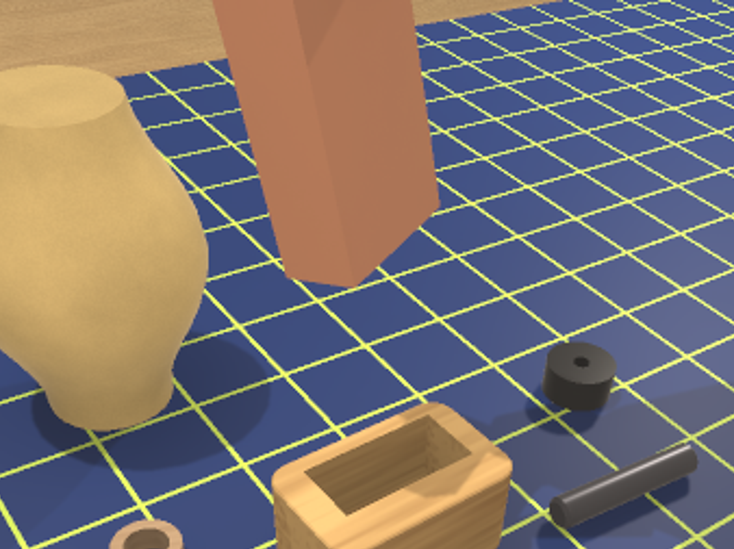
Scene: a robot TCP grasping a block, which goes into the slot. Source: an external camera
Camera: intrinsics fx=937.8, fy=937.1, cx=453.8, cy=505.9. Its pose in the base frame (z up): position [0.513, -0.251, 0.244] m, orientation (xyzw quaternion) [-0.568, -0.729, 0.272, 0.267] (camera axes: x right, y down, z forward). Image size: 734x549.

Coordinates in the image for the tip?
(366, 242)

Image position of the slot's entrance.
(389, 462)

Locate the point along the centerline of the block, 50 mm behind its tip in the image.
(329, 54)

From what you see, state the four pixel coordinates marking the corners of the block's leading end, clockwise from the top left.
(289, 278), (377, 202), (438, 208), (354, 288)

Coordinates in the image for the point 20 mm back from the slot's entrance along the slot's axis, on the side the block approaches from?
(391, 414)

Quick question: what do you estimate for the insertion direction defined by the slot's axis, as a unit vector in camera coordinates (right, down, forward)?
[-0.08, 0.70, 0.71]

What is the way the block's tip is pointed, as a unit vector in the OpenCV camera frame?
[0.12, 0.74, 0.66]

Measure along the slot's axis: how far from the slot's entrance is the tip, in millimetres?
71.1 mm

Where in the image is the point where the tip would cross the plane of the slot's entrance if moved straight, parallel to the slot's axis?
(363, 433)

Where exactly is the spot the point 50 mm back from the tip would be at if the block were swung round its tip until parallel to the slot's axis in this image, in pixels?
(369, 57)

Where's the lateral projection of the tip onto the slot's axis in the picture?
(398, 270)

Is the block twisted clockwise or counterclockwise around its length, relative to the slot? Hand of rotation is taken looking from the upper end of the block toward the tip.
Counterclockwise

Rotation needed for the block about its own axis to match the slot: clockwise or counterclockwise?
Clockwise

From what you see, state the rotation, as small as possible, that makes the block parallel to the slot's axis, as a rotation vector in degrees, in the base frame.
[-12, 1, 0]

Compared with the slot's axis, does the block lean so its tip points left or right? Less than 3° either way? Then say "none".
Right

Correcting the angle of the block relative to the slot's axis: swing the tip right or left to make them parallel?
Left

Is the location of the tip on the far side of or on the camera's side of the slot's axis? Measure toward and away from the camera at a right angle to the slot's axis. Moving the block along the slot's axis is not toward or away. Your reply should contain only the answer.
Far side

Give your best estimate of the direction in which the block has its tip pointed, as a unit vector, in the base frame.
[0.01, 0.21, -0.98]

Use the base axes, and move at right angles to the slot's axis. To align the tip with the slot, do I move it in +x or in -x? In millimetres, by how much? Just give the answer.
+x, 11.1 mm

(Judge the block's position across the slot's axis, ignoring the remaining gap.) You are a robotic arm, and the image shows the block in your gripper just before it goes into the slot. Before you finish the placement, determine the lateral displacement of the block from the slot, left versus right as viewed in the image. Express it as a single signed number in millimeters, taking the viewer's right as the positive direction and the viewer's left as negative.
-8.9 mm

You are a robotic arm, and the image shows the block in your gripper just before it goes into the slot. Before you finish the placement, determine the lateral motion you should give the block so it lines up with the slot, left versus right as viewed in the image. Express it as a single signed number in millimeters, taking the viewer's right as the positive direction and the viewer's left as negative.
+8.9 mm

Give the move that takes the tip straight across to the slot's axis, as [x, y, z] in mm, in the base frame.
[11.1, 12.1, 0.0]

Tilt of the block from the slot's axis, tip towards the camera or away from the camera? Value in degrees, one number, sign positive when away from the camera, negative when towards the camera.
-4

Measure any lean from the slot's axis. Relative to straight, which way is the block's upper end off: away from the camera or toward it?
Its upper end is off away from the camera.
